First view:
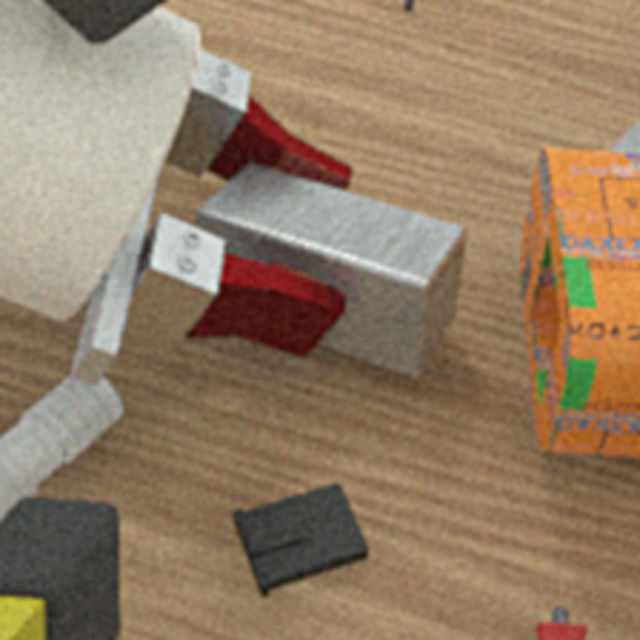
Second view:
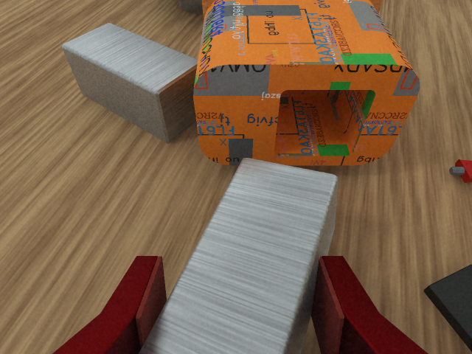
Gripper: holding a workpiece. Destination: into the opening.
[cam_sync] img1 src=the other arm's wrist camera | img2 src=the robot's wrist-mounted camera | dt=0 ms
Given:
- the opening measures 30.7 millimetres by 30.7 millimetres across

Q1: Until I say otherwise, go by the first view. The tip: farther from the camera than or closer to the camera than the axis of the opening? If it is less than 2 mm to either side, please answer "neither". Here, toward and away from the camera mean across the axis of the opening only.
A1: Farther

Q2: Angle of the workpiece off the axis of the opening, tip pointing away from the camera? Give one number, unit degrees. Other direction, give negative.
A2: -19

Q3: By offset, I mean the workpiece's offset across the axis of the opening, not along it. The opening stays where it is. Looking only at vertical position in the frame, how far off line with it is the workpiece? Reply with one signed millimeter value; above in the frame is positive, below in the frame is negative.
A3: +3 mm

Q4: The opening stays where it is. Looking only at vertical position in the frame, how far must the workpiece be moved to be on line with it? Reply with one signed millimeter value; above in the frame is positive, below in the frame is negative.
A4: -3 mm

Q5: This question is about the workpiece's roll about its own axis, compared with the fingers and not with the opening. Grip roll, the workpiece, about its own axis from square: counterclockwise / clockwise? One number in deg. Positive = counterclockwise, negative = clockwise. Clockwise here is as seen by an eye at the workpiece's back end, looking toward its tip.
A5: 11

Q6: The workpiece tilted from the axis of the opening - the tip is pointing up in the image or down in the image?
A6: Down

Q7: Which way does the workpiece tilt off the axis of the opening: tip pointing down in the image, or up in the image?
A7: Down

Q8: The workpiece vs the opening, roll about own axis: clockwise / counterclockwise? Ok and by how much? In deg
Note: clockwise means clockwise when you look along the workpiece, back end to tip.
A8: Counterclockwise, 10°

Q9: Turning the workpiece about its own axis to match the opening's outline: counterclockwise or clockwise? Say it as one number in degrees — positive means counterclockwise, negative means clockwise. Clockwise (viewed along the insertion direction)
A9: -10
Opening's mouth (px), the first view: [544, 319]
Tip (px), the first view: [443, 302]
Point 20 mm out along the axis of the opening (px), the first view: [462, 314]
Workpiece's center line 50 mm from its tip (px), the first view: [268, 246]
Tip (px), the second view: [291, 193]
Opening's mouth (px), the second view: [320, 126]
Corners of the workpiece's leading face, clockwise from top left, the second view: [245, 157], [336, 174], [332, 226], [257, 207]
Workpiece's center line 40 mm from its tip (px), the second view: [244, 312]
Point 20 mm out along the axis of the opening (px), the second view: [330, 168]
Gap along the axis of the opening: 23 mm
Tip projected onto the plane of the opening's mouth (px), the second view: [284, 143]
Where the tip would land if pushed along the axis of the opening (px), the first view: [534, 307]
